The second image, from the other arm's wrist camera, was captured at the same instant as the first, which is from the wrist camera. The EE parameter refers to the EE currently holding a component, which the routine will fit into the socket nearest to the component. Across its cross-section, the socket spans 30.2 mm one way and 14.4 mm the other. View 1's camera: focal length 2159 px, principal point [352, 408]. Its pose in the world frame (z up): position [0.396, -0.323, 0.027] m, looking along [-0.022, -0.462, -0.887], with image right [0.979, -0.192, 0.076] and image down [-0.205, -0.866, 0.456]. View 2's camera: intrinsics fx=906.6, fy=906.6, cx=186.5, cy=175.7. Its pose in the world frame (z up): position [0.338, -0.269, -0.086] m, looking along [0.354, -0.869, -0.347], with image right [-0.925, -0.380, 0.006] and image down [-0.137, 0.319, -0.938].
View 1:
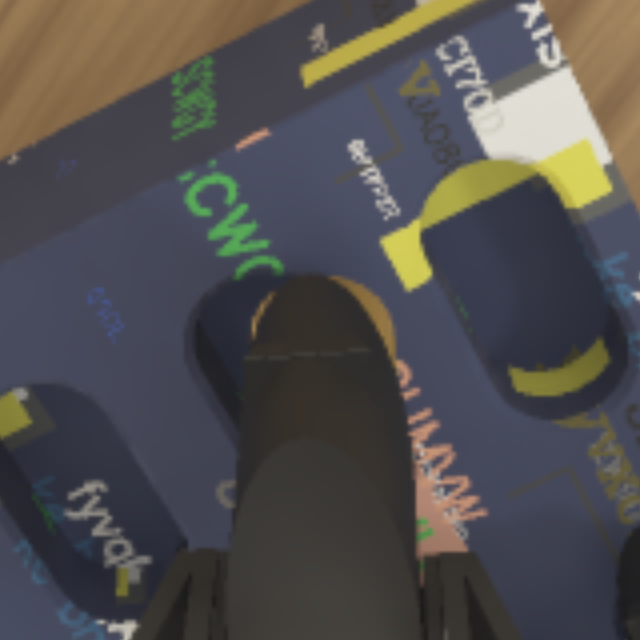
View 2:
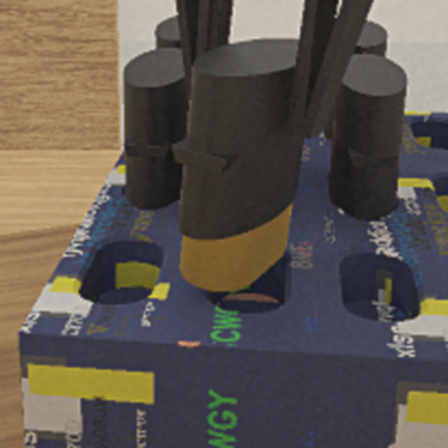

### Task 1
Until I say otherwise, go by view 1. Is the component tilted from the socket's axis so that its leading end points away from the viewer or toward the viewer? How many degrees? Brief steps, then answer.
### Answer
Leading end at [329, 403]
30 mm back along its center line: [327, 574]
If it were straight, that would be at [353, 560]
The difference has a component of 11.4 px away from the viewer
At about 9.83 px/mm, that's 11.4 / 9.83 = 1.2 mm
Its rear end leans asin(1.2 / 30) = 2° that way, so its leading end points toward the viewer
Answer: 2 degrees toward
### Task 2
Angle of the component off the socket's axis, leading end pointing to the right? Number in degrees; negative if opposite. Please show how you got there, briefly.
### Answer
Leading end at [329, 403]
30 mm back along its center line: [327, 574]
If it were straight, that would be at [353, 560]
The difference has a component of 27.0 px to the left
At about 11.51 px/mm, that's 27.0 / 11.51 = 2.3 mm
Its rear end leans asin(2.3 / 30) = 4° that way, so its leading end points to the right
Answer: 4
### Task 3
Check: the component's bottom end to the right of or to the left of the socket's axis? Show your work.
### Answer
Leading end at [329, 403], socket at [302, 406]
Gap along the axis ≈ 2.6 mm
Pushed straight in, it lands at [328, 391]
Its miss has a component of 27.3 px to the right
Scale that way ≈ 9.98 px/mm
Offset = 27.3 / 9.98 = 2.7 mm
Answer: right
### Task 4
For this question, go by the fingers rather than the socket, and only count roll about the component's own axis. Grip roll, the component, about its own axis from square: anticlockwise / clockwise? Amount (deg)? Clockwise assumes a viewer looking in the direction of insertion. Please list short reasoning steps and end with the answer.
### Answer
Across its leading end, its midline runs from [263, 408] to [396, 398]
Square in the fingers, that would run from [262, 402] to [397, 404]
So it's rolled about 6° anticlockwise
Answer: 6 degrees anticlockwise
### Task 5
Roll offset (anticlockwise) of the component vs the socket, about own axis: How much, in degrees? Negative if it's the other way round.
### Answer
-22
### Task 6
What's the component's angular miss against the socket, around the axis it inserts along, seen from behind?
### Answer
22 degrees clockwise
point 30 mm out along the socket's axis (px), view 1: [321, 561]
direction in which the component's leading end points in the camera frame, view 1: [0.00, -0.50, 0.87]
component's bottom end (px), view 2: [234, 261]
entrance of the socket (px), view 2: [249, 273]
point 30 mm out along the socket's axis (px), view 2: [254, 127]
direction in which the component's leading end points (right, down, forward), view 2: [-0.09, 0.93, 0.35]
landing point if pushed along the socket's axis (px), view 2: [233, 273]
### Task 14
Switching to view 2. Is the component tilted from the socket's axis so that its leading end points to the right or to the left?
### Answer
left
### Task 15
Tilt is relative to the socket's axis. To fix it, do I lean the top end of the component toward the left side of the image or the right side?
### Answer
Left side
